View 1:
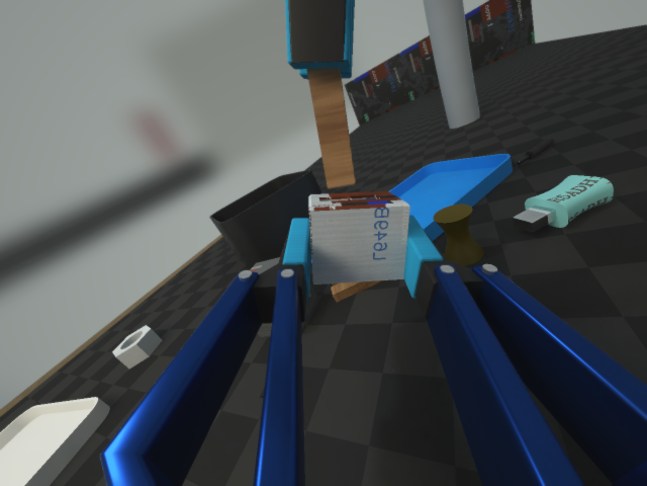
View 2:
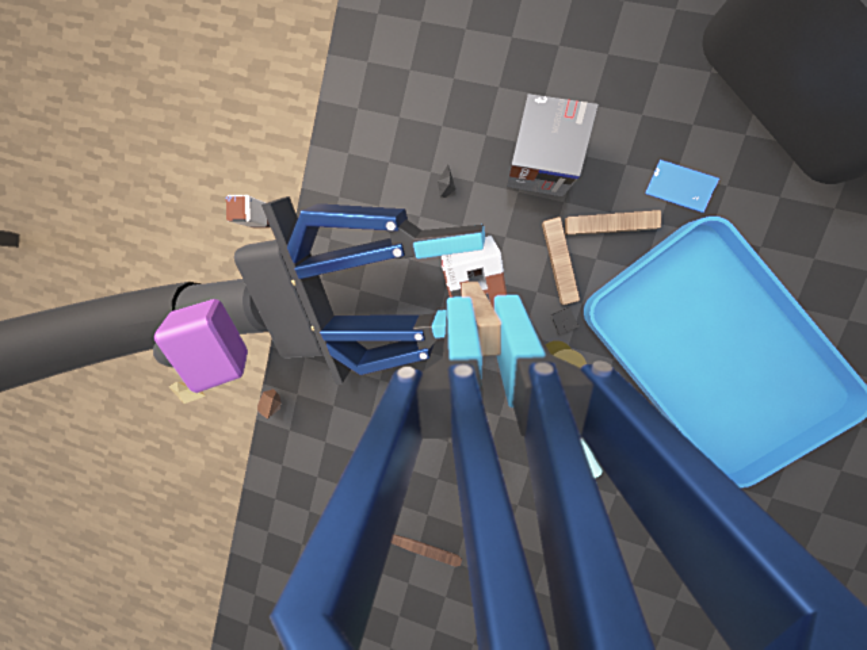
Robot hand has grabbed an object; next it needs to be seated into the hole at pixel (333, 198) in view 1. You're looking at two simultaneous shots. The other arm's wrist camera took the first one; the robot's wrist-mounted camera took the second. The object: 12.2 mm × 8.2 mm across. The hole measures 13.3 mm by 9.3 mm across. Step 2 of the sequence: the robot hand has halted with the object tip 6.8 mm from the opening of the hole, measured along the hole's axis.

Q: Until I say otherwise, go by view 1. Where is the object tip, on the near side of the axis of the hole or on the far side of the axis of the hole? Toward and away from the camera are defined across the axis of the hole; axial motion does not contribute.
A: near side
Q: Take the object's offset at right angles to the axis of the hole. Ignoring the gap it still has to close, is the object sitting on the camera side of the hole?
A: Yes
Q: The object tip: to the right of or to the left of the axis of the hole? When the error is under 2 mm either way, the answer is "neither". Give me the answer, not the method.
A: right
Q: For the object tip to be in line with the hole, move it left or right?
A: left
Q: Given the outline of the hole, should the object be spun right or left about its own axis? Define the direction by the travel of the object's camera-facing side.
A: right
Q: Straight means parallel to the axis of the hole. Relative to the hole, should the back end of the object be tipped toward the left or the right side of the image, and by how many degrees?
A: Toward the right side, 8 degrees
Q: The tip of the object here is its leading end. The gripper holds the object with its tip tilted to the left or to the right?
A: The tip is tilted to the right.
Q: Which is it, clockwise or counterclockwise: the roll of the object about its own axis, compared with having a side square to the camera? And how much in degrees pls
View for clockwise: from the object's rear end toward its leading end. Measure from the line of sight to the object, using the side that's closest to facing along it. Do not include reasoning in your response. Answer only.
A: 5° clockwise
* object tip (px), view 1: [342, 185]
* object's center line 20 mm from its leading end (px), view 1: [334, 138]
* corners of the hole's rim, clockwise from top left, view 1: [319, 197], [345, 196], [348, 200], [319, 201]
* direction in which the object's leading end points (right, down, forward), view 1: [0.18, 0.93, 0.32]
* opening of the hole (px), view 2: [477, 280]
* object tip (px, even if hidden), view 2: [469, 293]
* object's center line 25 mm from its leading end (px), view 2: [475, 307]
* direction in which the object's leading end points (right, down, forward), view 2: [-0.01, -0.34, 0.94]
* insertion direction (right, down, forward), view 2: [0.01, -0.47, 0.88]
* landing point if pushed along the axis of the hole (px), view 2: [468, 288]
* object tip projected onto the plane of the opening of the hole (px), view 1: [342, 200]
